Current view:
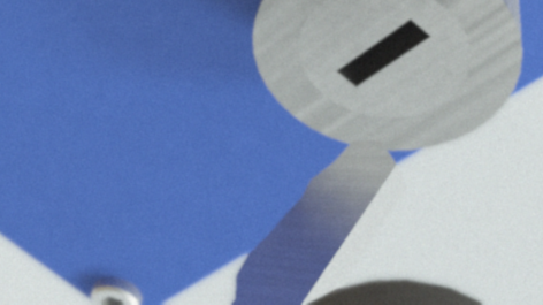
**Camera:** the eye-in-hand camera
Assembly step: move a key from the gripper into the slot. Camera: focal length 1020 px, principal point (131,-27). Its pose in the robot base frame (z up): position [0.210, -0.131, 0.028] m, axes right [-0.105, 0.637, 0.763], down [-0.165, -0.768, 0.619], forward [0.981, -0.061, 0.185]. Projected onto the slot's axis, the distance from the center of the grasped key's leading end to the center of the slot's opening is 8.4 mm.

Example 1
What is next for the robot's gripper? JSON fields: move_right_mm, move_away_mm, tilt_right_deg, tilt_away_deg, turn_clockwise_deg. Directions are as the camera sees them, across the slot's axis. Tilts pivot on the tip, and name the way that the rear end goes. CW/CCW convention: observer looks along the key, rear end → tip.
{"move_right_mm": 0.0, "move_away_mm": -3.6, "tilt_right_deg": 21, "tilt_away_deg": -1, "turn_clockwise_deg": -21}

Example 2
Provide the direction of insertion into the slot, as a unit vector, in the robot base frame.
[0.84, 0.55, 0.00]

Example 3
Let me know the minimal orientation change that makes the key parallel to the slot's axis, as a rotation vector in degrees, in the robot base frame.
[-8, 13, -15]

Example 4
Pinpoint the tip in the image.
(371,151)

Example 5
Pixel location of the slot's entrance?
(382,53)

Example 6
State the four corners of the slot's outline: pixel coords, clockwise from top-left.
(336,70), (410,18), (431,36), (356,87)

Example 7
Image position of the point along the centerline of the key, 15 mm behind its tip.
(282,276)

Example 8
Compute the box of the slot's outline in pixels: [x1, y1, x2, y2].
[336, 18, 431, 87]

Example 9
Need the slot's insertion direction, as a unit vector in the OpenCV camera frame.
[0.26, -0.56, 0.79]

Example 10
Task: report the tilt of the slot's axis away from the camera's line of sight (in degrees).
38°

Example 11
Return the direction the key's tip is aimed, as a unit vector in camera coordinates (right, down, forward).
[0.59, -0.50, 0.64]

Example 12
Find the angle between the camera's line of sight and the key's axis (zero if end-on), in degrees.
49°

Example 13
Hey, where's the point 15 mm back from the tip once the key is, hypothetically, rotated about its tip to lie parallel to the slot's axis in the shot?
(355,298)

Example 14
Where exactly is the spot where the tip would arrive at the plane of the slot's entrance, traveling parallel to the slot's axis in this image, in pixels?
(378,85)

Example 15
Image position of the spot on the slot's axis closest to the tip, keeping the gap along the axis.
(375,118)
